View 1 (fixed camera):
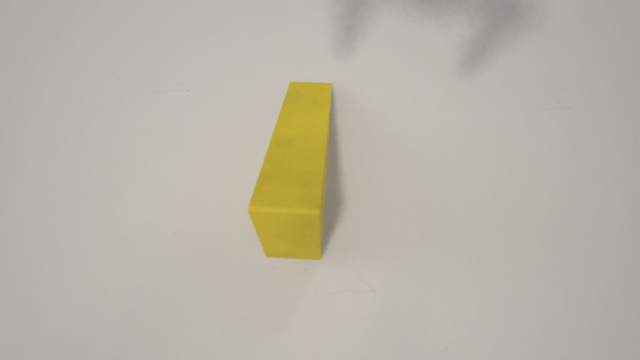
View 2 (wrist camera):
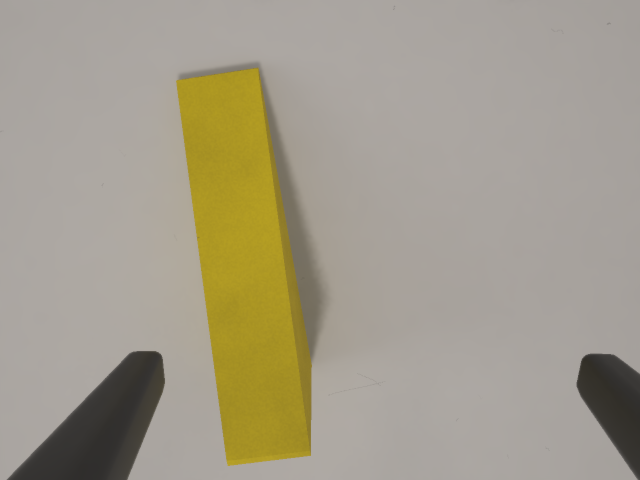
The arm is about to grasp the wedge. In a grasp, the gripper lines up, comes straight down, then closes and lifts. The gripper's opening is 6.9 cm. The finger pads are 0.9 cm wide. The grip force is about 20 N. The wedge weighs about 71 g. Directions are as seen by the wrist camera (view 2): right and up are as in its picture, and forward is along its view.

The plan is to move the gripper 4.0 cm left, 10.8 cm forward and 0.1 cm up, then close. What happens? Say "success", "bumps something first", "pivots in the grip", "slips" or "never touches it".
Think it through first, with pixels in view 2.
Open fingertips: (134, 298) and (328, 300)
Their height above the table: 0.8 cm
Way in: clear.
The fingers overlap it by 3.0 cm from their tips.
Width at the pads: 2.6 cm
Once gripped, the pads press on it about 5° from head-on.
Weight: about 71 g
Center of mass: (255, 299), 0.5 cm horizontally from the middle of where it's gripped
The pads can hold that.
Answer: success

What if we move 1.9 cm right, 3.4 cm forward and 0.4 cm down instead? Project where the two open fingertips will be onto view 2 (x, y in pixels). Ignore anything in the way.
(288, 352) and (593, 354)

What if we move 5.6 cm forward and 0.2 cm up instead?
(222, 314) and (482, 316)

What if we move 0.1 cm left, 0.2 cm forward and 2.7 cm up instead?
(162, 205) and (570, 209)
